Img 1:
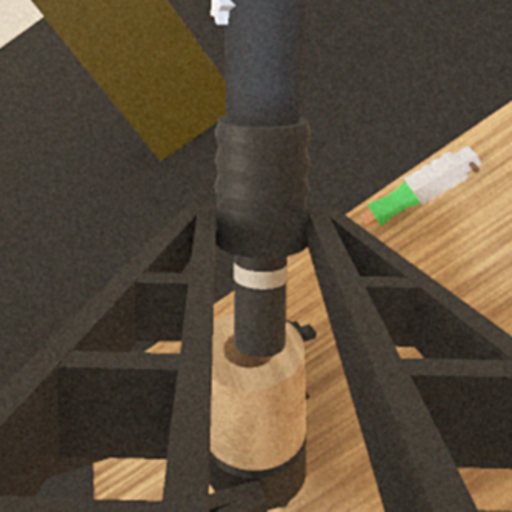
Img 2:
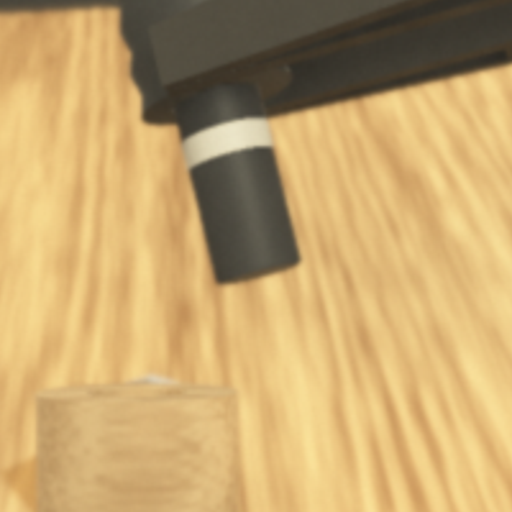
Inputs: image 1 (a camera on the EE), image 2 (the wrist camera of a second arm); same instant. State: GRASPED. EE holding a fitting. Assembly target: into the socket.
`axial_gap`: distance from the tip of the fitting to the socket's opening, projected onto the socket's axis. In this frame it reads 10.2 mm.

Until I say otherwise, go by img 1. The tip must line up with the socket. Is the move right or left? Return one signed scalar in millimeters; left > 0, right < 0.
+1.6
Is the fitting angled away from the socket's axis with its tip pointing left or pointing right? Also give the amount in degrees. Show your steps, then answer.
Tip at (259, 344)
30 mm back along its center line: (262, 145)
If it were straight, that would be at (250, 165)
The difference has a component of 14.1 px right
At about 7.27 px/mm, that's 14.1 / 7.27 = 1.9 mm
Its tail end leans asin(1.9 / 30) = 4° that way, so its tip points left
Answer: Left, 4°
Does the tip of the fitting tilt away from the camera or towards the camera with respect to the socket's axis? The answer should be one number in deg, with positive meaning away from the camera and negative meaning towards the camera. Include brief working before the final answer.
If it were straight, the fitting would be seen about 48° from end-on
It's seen about 62° from end-on
Its tail end leans 62 - 48 = 14° away from the camera, so its tip points towards the camera
Answer: -14
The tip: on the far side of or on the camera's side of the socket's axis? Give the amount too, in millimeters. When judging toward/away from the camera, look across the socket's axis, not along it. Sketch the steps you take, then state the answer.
Img 1: tip at (259, 344), socket at (249, 347)
Img 2: tip at (259, 274), socket at (136, 391)
Let g be the gap along the axis, d the offset away from img 1's camera, and s the offset to the right in img 1
s ≈ 1.6 mm
In img 1 it looks 0.4 mm out along the axis: 0.74 g + 0.67 d - 0.01 s = 0.4
In img 2 it looks 10.8 mm across the axis (right is positive): -0.97 d + 0.23 s = 10.8
Solving: g = 10.3 mm, d = -10.8 mm
Answer: Camera's side, 10.8 mm
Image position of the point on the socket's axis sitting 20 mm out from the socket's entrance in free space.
(243, 246)
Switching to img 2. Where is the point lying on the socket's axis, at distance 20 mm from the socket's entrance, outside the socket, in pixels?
(133, 164)
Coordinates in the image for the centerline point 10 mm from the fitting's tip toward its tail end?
(231, 164)
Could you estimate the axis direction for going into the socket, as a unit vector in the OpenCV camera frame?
[0.02, 0.99, 0.11]
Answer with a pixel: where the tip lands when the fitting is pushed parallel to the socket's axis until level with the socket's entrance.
(259, 390)
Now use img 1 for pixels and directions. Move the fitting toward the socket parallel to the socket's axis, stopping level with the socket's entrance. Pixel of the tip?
(262, 397)
